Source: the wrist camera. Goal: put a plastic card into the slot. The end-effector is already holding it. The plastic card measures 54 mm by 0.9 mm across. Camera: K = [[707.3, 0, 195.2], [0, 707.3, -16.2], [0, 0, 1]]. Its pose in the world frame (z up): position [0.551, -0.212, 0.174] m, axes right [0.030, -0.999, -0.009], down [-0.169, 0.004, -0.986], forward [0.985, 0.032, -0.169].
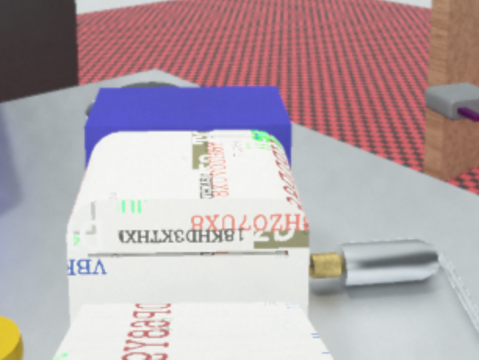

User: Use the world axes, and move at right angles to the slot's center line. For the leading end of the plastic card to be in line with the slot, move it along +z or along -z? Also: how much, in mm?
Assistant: 6 mm +z
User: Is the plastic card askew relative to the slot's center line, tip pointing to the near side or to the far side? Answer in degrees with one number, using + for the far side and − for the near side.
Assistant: 21
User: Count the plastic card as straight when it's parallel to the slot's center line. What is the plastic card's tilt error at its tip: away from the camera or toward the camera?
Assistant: The tip is off by 21° away from the camera.
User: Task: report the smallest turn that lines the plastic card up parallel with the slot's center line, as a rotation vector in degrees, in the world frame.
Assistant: [1, -21, -1]
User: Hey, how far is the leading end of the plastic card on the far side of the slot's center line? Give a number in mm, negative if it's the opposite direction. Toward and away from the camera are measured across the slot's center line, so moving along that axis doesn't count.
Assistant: 6
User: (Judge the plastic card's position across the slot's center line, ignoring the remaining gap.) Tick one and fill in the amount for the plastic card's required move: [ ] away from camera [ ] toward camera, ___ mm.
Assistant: Toward camera, 6 mm
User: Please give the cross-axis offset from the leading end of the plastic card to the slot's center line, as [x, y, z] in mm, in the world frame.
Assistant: [0.0, 0.6, 5.6]
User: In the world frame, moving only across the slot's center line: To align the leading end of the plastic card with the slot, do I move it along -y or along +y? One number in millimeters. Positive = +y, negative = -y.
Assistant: 1
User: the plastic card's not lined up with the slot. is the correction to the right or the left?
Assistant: to the left
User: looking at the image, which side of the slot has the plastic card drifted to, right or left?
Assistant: right
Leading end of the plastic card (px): (190, 304)
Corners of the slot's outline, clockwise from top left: (91, 253), (284, 250), (284, 254), (91, 257)
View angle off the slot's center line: 31°
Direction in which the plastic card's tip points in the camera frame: [-0.02, 0.19, 0.98]
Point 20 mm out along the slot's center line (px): (187, 298)
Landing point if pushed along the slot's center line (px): (190, 272)
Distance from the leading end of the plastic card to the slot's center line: 6 mm
